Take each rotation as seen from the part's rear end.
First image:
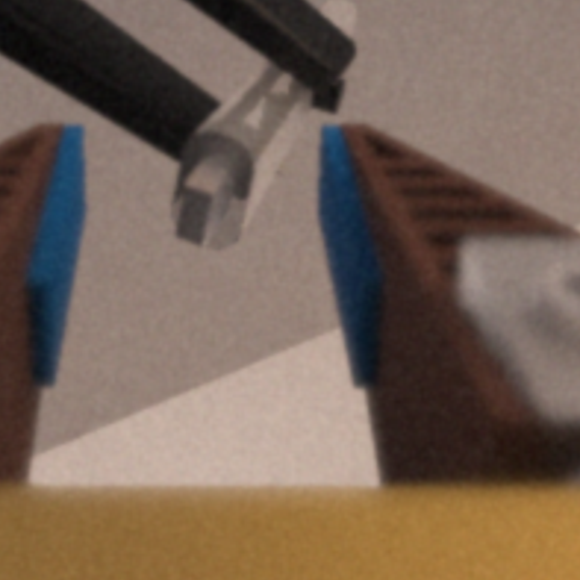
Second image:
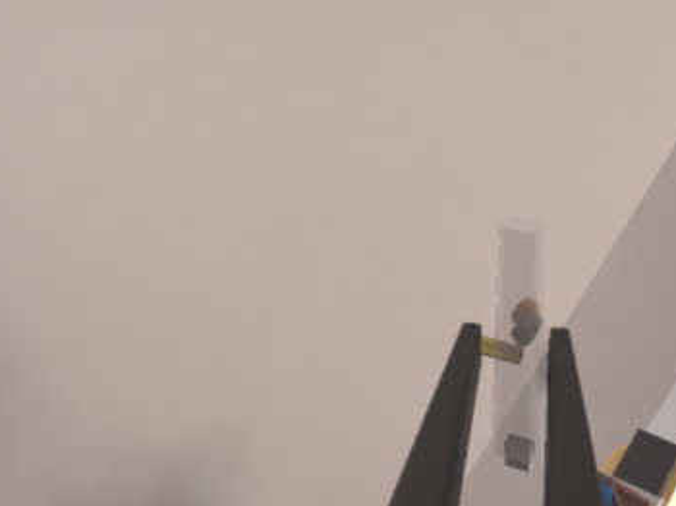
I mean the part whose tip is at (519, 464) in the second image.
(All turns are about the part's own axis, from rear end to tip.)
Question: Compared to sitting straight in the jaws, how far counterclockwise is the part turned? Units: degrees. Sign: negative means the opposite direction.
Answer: -20

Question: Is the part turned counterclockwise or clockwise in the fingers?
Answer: Clockwise
